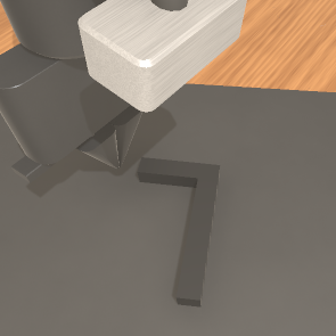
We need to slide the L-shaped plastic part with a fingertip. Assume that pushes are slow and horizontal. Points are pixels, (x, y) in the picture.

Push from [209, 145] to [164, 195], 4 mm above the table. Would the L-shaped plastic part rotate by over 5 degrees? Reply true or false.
true
